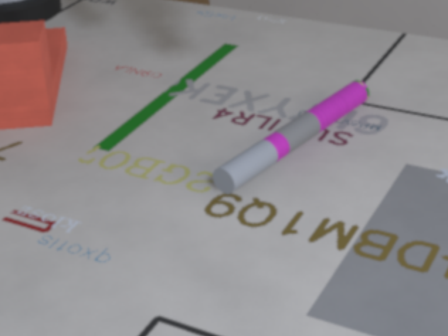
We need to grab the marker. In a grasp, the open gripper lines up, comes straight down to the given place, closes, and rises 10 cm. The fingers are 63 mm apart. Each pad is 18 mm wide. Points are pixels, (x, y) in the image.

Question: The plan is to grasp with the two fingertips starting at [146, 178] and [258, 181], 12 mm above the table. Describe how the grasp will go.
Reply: A finger catches its edge, and pushes it aside.
